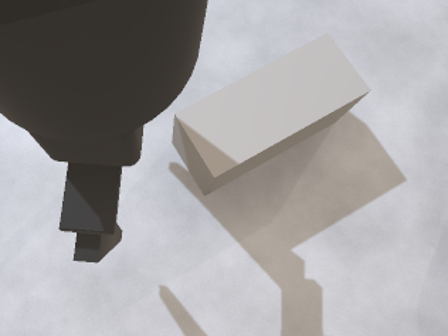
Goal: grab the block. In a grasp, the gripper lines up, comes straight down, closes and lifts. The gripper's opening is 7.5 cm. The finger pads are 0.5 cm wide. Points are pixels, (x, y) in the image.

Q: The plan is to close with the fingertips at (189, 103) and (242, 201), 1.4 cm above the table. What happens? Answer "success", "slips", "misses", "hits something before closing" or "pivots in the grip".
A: success
